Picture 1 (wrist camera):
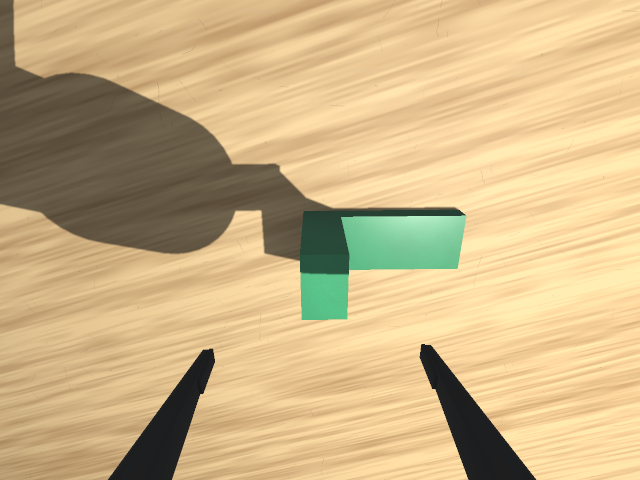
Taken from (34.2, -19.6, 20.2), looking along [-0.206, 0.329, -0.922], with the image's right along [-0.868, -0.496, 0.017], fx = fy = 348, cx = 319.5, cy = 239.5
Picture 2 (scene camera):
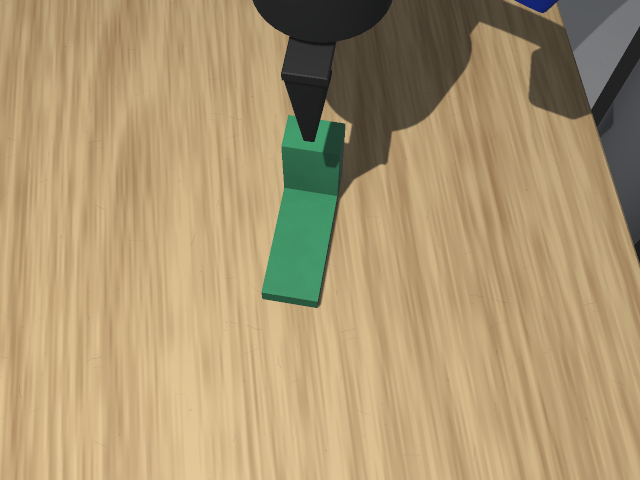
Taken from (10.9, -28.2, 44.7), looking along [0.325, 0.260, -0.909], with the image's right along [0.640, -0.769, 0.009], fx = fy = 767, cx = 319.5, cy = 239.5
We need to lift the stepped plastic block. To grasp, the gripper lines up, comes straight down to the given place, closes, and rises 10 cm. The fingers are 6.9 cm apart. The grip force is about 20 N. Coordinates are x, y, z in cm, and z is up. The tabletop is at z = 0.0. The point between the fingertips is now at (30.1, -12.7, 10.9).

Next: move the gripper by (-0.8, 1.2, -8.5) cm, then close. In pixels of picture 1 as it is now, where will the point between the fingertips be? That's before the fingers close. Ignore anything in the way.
(318, 271)

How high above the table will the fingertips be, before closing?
2.4 cm

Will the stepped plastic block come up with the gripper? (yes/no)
yes
